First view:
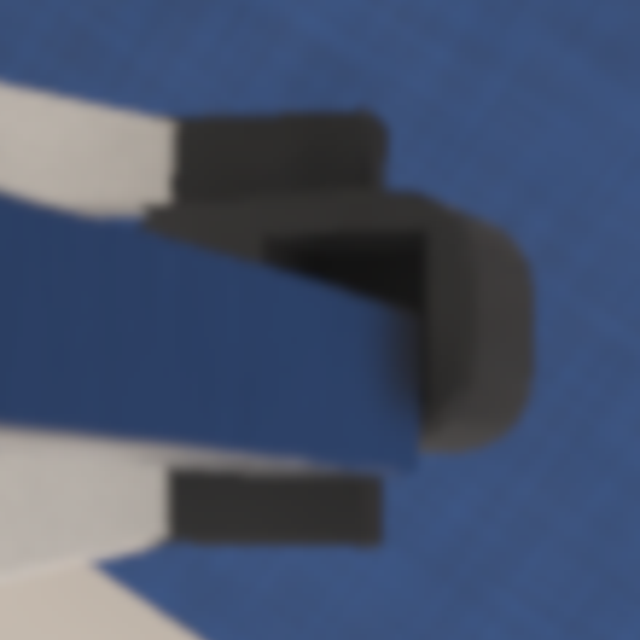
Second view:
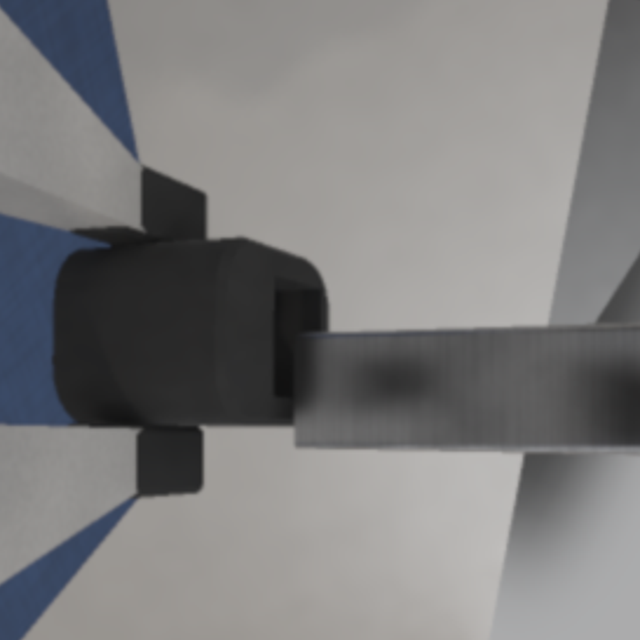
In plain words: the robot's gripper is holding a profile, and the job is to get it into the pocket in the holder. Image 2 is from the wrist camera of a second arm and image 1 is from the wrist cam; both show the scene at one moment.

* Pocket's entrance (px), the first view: (343, 317)
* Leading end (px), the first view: (339, 392)
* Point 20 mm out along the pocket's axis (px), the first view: (277, 300)
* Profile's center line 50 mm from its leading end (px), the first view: (152, 359)
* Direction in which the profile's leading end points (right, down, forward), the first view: [0.41, 0.05, 0.91]
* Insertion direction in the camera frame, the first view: [0.41, 0.05, 0.91]
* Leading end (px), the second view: (316, 392)
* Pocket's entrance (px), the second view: (298, 340)
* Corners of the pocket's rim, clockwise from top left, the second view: (274, 274), (321, 288), (320, 400), (272, 396)
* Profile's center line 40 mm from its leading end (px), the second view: (627, 391)
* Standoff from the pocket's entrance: 2.7 mm
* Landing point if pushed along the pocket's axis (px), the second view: (298, 392)
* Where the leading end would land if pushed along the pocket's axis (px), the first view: (347, 394)
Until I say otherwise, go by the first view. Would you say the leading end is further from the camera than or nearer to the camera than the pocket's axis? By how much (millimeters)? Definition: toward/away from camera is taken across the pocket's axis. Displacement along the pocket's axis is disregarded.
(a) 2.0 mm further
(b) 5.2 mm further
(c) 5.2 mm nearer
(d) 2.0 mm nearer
d
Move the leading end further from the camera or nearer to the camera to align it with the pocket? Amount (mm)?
Further, 2.0 mm
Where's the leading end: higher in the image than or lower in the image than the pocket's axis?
Lower
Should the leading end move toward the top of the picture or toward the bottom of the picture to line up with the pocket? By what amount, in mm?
Up, 6.8 mm
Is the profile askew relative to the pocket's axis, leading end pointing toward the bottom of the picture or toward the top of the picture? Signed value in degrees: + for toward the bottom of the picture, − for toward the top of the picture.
0
